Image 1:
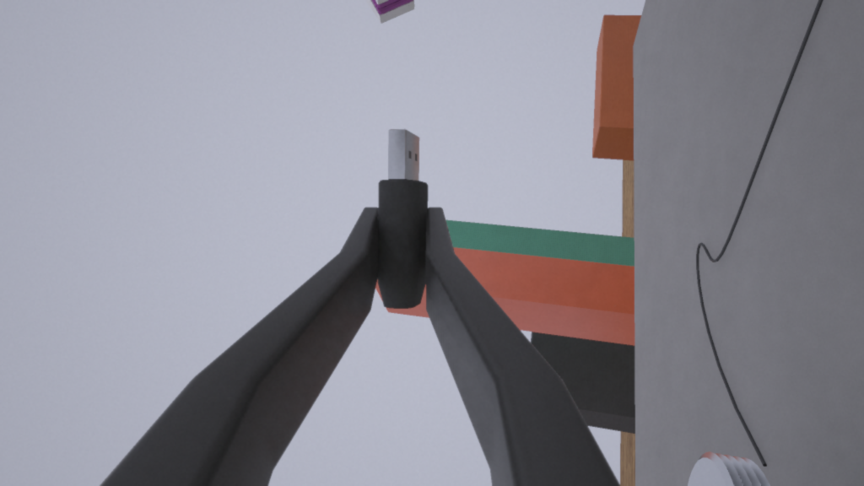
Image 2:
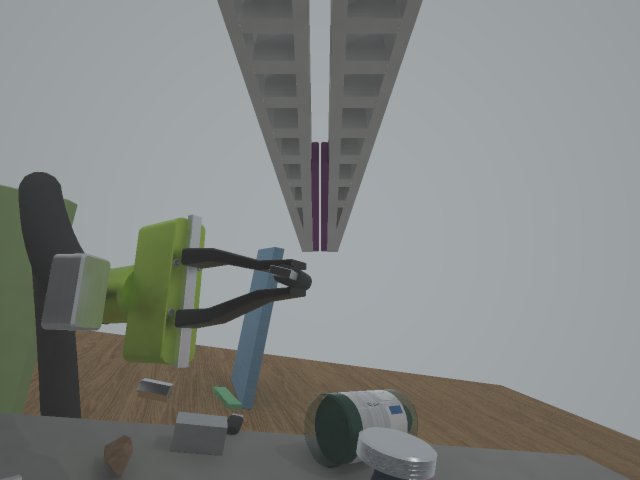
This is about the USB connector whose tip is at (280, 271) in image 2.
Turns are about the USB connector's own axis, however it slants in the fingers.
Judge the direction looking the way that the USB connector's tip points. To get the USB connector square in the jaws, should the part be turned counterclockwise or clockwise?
clockwise
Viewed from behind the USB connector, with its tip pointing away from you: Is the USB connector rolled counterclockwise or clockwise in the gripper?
counterclockwise
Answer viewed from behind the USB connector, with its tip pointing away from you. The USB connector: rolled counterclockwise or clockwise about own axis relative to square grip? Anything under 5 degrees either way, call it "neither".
counterclockwise
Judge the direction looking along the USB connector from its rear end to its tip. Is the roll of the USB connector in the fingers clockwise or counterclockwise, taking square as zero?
counterclockwise
